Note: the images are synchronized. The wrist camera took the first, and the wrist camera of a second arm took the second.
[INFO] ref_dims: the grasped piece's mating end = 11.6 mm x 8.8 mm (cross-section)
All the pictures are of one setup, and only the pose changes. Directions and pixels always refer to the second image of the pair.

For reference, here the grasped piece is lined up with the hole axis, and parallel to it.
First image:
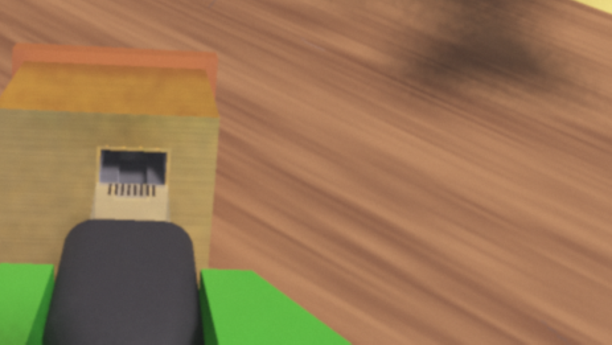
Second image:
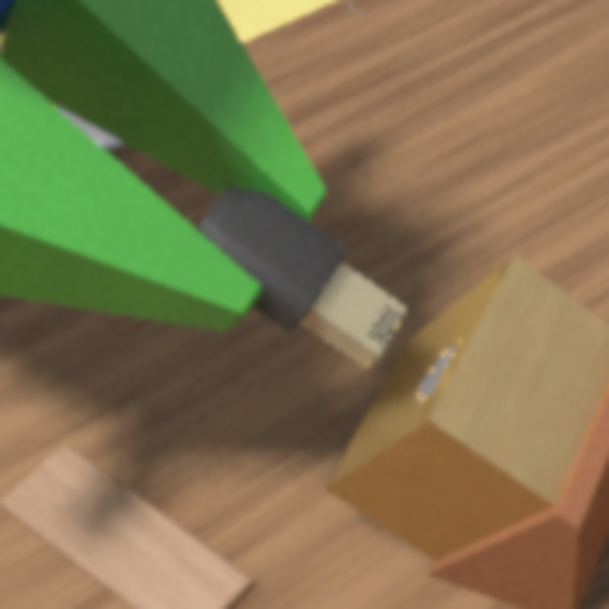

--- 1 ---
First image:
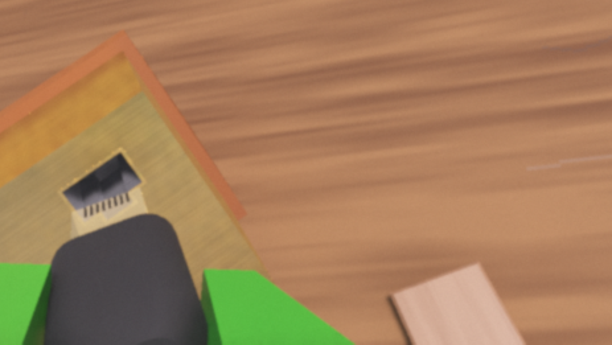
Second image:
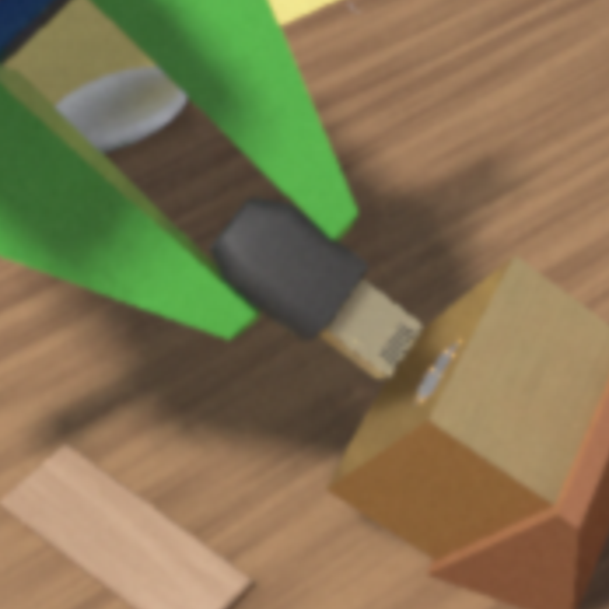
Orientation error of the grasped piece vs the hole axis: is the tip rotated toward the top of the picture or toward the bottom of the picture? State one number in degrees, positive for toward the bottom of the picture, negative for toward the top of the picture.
3

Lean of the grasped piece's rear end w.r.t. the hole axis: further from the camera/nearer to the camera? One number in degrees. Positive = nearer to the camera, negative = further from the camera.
5

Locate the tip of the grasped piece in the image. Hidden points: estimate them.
[400, 352]

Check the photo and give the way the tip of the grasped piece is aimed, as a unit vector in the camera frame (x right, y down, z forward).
[0.72, 0.59, 0.36]

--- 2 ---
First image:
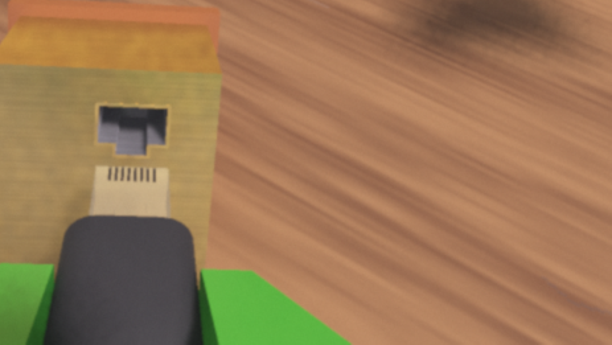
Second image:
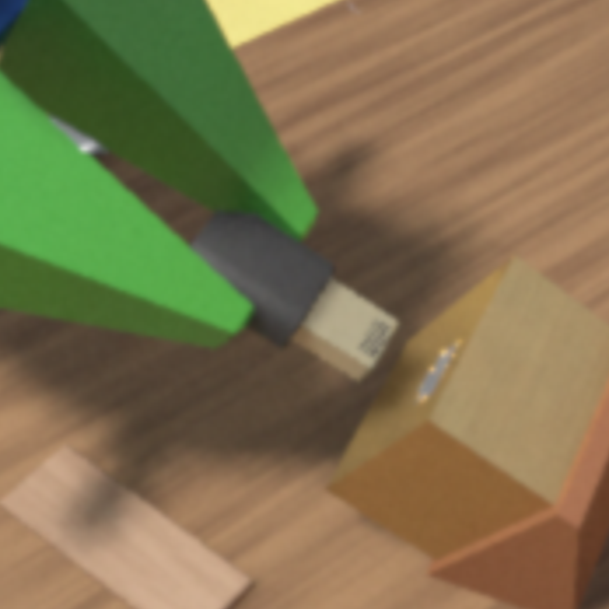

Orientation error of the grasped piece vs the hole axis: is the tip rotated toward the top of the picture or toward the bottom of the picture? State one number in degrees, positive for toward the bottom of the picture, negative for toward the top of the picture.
-2

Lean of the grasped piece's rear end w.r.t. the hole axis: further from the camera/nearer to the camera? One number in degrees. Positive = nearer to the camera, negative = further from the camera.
-4

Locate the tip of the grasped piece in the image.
[379, 351]

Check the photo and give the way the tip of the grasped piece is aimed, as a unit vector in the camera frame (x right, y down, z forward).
[0.81, 0.54, 0.23]

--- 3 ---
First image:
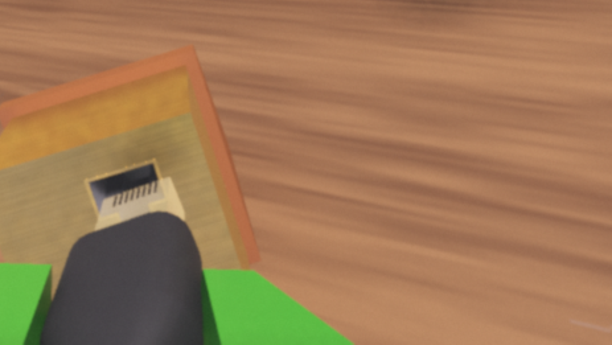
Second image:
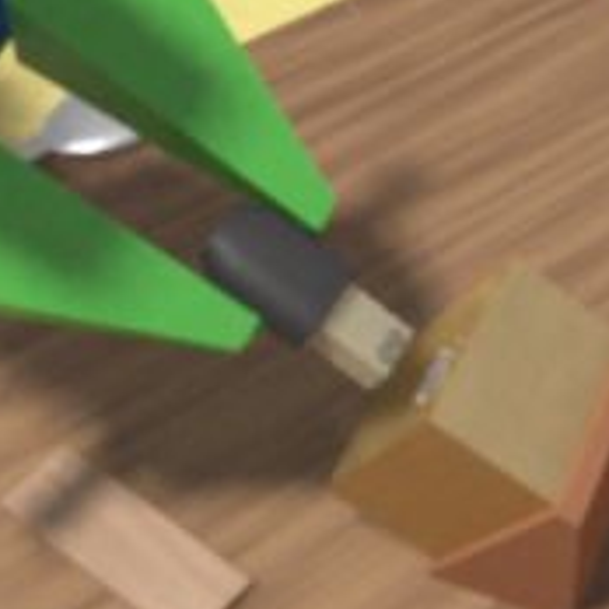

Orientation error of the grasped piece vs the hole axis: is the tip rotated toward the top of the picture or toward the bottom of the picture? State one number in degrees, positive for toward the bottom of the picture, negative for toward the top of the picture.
3

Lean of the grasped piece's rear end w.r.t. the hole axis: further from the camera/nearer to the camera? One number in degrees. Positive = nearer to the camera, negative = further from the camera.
0

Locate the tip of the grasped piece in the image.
[392, 361]

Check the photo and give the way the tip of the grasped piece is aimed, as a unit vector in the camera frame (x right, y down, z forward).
[0.74, 0.61, 0.28]

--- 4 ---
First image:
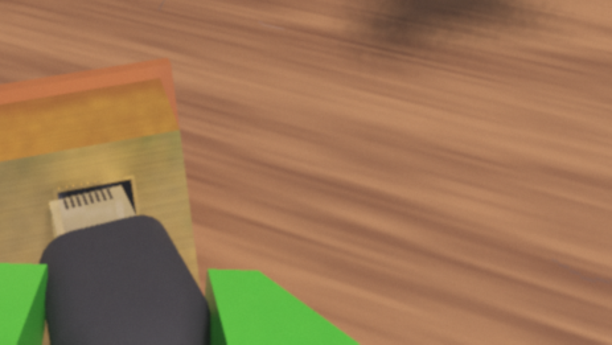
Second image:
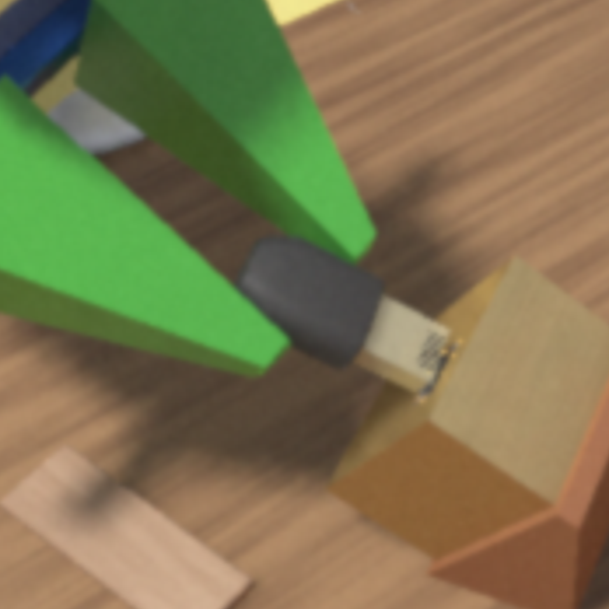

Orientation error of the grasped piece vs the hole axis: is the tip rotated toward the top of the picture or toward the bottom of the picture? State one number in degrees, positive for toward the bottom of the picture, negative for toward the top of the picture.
-8

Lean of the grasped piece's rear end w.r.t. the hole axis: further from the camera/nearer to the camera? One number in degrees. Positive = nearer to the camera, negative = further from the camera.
6

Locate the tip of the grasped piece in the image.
[433, 361]

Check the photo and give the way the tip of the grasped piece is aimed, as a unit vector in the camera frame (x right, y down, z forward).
[0.81, 0.44, 0.38]

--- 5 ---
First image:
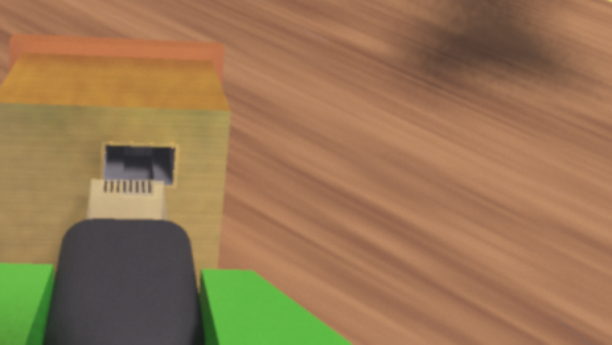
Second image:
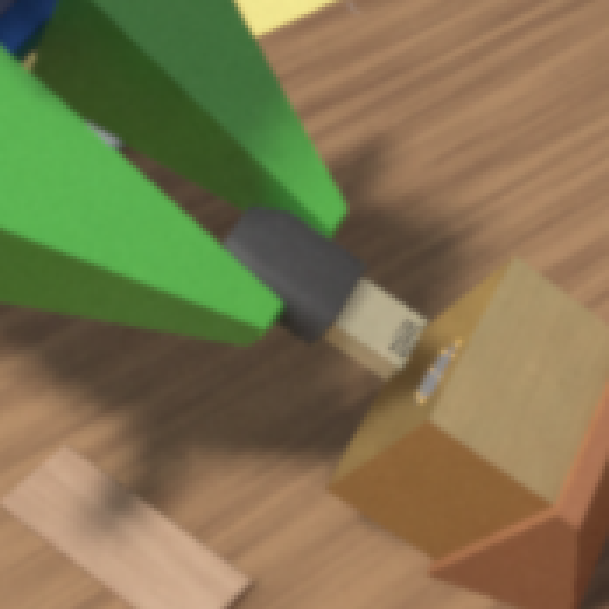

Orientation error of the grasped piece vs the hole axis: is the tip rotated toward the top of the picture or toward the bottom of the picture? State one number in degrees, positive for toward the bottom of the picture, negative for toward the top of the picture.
-1

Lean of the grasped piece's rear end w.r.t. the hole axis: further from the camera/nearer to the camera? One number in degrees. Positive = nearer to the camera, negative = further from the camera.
-1

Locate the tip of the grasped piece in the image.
[407, 350]

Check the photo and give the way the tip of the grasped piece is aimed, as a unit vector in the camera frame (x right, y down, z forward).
[0.79, 0.55, 0.28]
